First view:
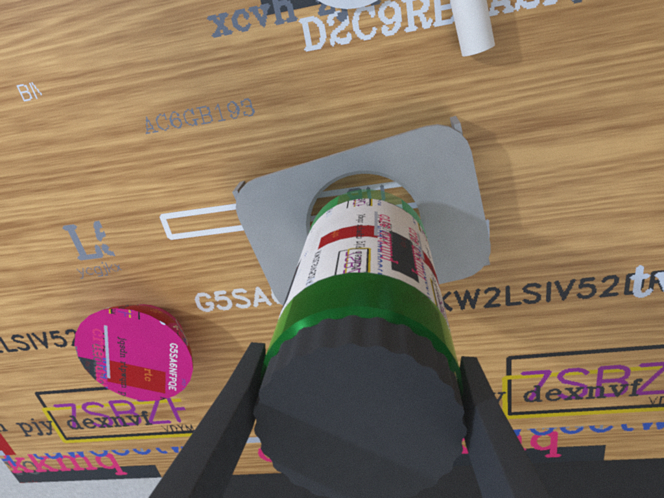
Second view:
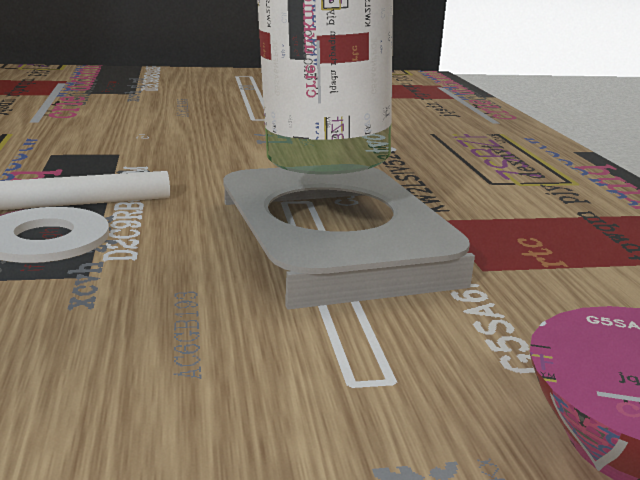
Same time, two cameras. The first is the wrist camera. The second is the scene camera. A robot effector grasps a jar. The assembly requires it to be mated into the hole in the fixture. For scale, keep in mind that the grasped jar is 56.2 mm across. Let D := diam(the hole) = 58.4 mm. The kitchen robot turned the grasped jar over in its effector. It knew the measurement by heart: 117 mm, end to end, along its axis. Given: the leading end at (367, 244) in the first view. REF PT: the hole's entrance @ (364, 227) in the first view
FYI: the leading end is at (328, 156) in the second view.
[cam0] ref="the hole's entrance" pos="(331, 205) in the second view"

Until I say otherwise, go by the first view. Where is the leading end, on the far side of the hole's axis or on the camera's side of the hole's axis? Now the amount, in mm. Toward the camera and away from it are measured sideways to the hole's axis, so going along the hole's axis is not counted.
2.3 mm to the camera's side
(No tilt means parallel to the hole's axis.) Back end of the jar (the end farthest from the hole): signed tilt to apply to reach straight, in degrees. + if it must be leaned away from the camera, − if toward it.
4°
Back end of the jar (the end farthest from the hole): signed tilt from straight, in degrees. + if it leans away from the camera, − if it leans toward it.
-4°
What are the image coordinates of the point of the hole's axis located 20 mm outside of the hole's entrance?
(363, 245)
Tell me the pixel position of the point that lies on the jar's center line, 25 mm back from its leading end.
(365, 267)
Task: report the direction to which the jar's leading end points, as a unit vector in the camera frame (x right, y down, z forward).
[0.09, -0.41, 0.91]
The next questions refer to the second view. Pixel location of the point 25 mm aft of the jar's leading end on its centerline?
(327, 101)
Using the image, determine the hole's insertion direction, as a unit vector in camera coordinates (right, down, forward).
[-0.05, 0.92, 0.39]
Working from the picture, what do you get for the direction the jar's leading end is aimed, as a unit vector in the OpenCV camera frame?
[0.03, 0.92, 0.39]
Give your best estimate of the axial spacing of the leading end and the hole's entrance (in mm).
23.1
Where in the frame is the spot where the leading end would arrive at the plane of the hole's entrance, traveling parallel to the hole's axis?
(326, 204)
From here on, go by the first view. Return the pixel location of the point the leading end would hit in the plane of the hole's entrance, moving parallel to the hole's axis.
(368, 223)
